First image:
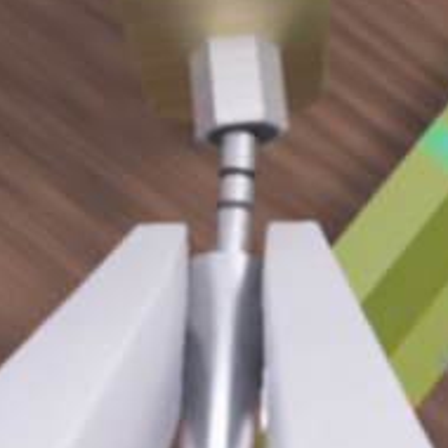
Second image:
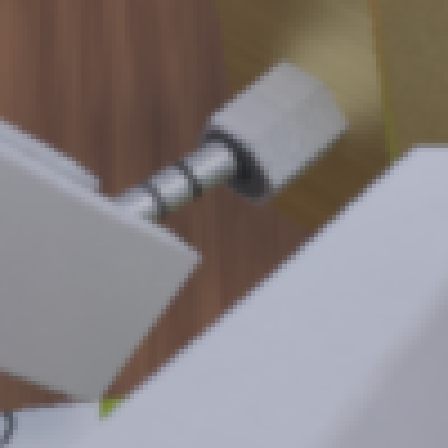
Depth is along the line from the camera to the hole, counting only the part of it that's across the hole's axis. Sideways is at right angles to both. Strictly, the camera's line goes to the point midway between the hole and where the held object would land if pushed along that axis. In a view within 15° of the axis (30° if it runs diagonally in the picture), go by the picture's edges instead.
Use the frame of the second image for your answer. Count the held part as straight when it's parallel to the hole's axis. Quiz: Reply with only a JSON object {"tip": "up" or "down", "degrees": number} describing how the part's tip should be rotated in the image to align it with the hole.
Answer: {"tip": "up", "degrees": 8.4}
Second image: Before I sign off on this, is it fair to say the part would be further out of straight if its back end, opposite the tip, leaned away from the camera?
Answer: Yes
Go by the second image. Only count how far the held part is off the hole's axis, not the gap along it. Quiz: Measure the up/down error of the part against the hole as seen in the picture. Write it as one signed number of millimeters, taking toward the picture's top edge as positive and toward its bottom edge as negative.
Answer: +1.0 mm
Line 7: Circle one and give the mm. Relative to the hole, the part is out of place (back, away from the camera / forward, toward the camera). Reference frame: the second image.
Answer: Forward, toward the camera, 0.8 mm
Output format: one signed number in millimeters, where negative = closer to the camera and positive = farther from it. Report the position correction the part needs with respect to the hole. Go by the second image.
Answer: 0.8
